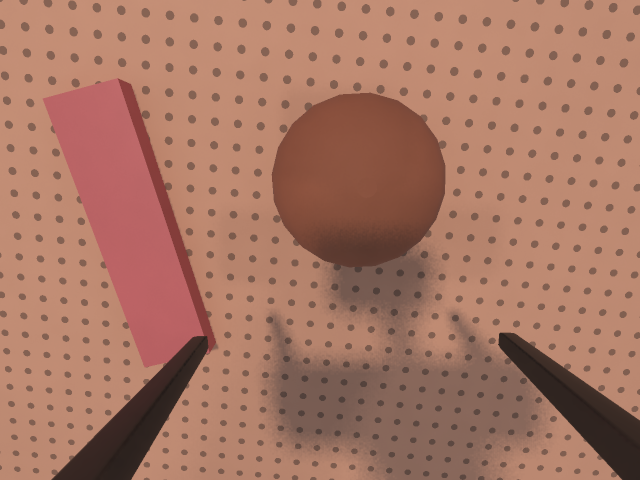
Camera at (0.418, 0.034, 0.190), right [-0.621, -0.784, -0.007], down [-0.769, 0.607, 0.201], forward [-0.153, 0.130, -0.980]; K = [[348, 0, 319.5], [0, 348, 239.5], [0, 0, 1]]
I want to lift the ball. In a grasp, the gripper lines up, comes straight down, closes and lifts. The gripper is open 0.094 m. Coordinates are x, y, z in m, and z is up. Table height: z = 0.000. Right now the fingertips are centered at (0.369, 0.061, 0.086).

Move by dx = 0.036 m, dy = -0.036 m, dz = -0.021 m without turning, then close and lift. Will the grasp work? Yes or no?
No

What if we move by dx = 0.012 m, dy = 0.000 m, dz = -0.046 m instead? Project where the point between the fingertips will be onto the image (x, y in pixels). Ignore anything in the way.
(327, 271)

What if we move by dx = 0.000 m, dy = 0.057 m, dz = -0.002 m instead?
(222, 429)

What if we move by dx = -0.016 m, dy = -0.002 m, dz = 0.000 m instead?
(386, 371)

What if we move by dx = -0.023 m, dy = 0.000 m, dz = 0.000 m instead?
(393, 389)

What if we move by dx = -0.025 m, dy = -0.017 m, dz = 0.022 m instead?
(466, 410)

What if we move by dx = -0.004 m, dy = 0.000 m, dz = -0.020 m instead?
(354, 323)

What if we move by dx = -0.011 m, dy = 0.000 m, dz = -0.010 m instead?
(369, 350)

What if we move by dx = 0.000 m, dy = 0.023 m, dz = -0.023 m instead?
(302, 345)
